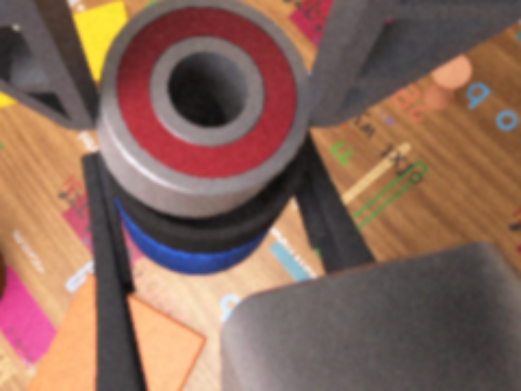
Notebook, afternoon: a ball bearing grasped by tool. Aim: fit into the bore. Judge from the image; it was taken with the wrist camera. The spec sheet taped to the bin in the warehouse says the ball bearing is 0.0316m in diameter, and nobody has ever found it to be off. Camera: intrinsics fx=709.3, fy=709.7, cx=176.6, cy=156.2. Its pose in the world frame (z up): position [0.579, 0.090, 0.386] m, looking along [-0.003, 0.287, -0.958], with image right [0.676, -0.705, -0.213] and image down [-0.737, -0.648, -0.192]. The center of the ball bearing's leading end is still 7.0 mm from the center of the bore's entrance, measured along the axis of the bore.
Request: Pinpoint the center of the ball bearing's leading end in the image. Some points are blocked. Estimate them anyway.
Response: [191, 123]

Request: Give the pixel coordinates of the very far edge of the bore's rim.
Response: [215, 53]

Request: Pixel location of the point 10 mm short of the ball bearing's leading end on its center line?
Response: [201, 101]

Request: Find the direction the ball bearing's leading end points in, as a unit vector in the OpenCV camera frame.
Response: [-0.14, 0.28, 0.95]

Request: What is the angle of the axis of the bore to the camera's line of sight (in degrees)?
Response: 19

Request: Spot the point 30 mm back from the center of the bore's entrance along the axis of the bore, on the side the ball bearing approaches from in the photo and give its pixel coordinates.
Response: [216, 63]

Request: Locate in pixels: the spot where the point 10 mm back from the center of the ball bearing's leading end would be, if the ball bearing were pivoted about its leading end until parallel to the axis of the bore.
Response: [193, 100]

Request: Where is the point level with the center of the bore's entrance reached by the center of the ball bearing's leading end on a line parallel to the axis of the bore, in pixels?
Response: [190, 136]

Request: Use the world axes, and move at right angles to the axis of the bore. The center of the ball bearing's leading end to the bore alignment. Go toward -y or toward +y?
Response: -y

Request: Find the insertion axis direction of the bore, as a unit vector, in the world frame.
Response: [-0.23, 0.09, -0.97]

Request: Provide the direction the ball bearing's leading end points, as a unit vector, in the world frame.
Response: [-0.30, 0.19, -0.93]

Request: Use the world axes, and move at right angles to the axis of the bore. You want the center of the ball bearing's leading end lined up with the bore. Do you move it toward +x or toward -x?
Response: +x

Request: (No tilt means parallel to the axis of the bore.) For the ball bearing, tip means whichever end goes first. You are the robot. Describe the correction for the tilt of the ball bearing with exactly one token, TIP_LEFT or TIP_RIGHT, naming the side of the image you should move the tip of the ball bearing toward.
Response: TIP_RIGHT

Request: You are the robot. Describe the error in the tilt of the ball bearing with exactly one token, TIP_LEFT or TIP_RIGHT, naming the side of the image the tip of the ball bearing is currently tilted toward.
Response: TIP_LEFT
